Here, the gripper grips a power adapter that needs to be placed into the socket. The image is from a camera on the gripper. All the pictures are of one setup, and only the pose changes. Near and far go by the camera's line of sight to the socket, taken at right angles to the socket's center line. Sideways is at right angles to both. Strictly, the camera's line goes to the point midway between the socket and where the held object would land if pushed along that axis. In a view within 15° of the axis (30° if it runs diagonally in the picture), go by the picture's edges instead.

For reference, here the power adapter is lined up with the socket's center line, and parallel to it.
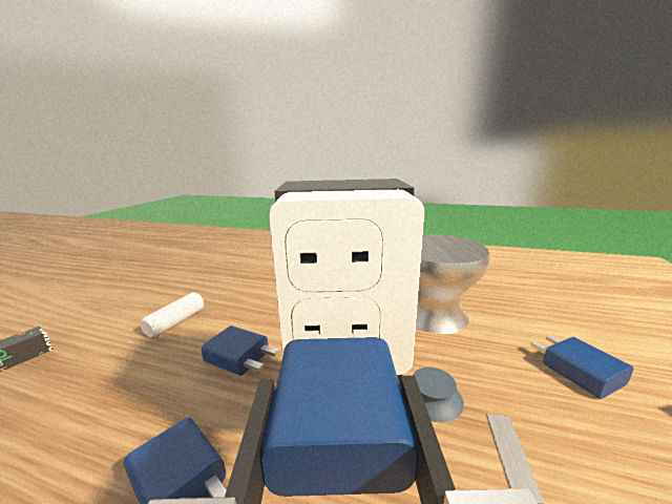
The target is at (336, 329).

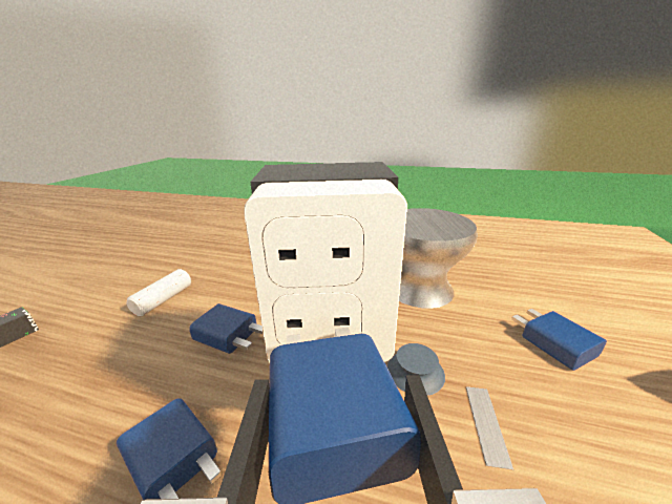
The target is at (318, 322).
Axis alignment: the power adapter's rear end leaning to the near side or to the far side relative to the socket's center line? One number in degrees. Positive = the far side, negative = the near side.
-7

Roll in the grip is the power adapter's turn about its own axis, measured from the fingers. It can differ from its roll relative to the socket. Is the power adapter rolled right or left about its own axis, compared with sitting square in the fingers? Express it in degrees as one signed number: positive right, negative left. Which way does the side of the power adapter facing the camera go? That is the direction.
-1

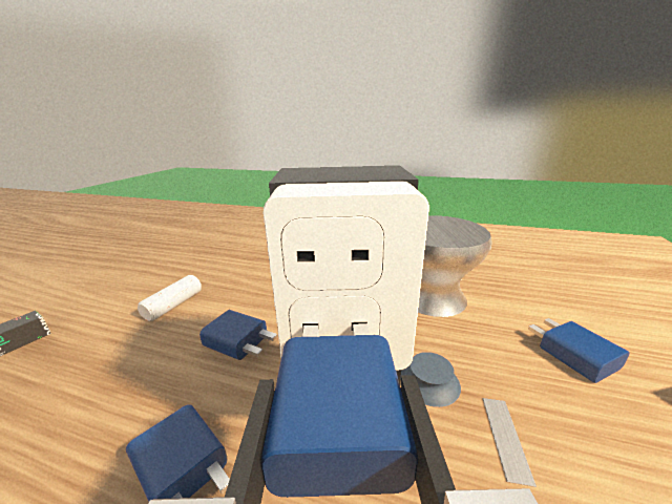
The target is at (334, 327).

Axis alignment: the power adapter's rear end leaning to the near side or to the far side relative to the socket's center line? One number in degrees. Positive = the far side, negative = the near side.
0

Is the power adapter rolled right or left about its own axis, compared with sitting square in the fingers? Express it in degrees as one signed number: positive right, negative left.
0

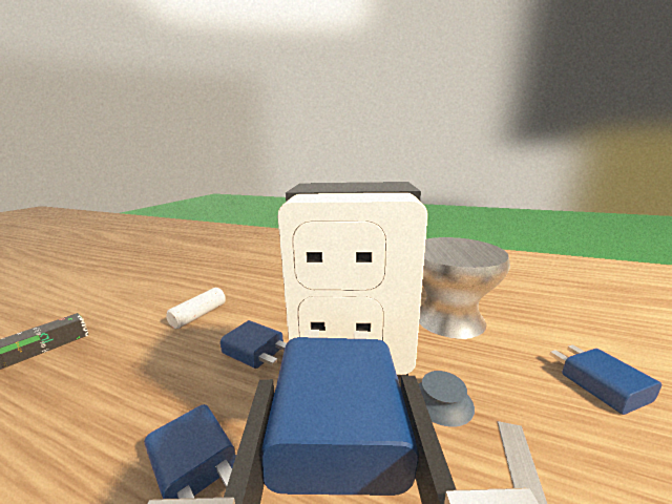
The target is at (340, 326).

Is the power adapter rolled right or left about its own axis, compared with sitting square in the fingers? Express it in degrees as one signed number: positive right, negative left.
4

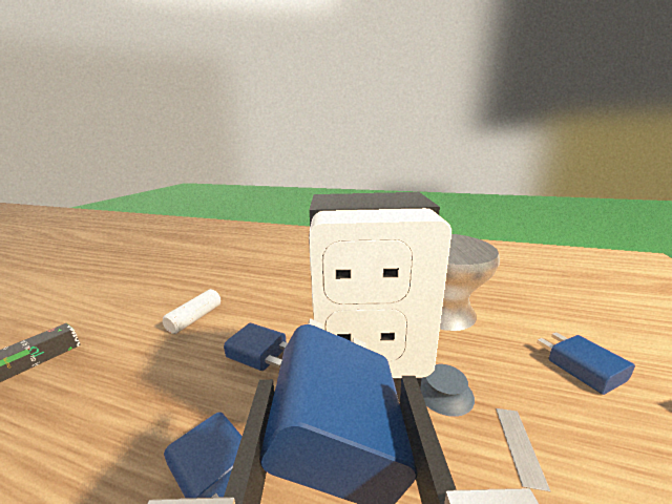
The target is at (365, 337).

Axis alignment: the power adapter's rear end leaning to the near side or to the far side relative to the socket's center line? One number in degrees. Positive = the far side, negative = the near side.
-2

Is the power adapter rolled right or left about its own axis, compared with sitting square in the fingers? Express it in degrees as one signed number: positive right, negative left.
29

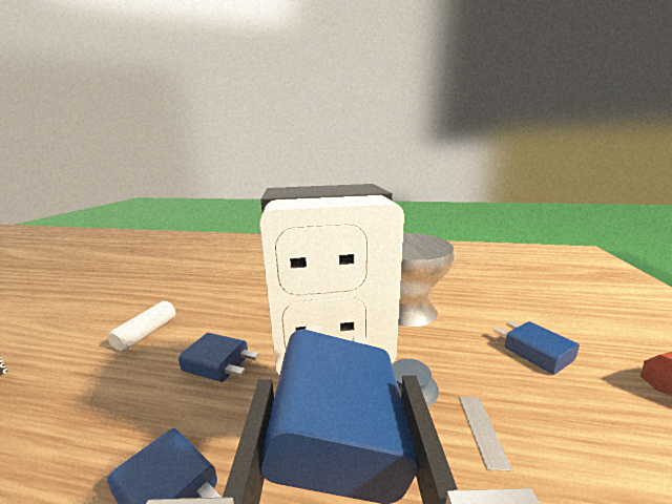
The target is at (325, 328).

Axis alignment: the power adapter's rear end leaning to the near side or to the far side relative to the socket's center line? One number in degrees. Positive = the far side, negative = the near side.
-1

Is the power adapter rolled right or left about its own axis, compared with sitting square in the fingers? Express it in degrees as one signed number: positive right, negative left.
18

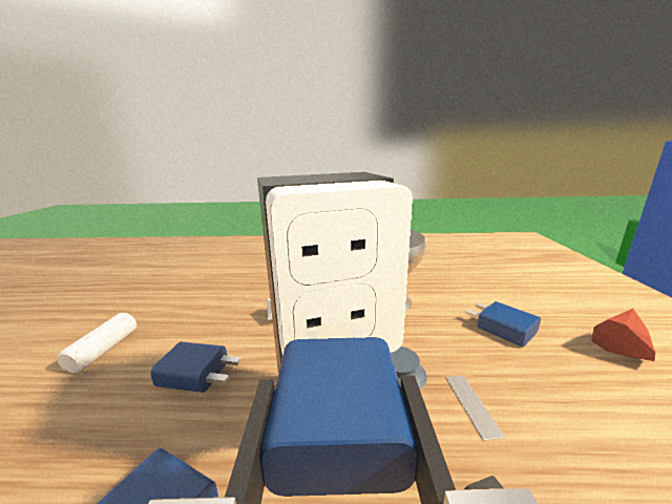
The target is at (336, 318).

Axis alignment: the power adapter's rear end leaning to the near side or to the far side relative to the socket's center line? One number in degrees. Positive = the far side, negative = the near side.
-7

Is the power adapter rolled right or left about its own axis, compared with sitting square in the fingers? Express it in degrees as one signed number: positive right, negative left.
0

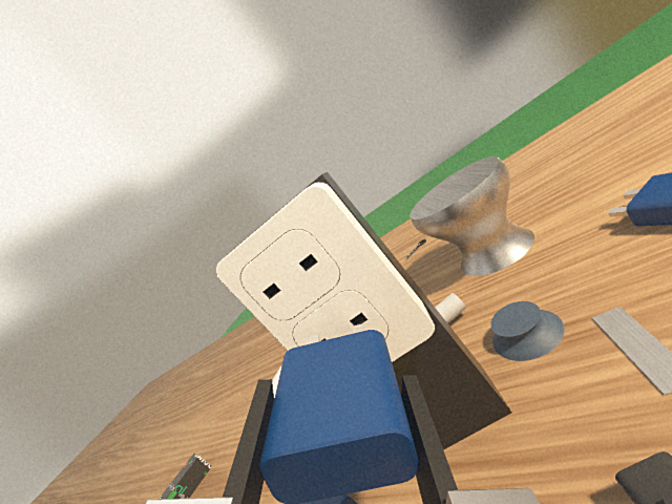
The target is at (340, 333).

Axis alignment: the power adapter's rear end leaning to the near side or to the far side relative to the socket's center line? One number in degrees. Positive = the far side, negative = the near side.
3

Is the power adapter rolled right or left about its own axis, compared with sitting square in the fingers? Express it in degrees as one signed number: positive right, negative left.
-14
